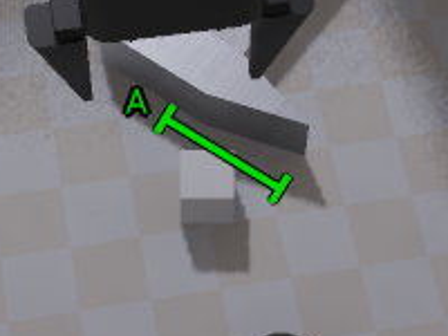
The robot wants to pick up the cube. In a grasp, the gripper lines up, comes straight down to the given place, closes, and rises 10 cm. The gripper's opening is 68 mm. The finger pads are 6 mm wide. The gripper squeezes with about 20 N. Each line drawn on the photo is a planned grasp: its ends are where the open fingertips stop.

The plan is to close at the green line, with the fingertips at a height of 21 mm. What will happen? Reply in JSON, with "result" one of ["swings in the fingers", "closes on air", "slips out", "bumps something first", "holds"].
{"result": "slips out"}
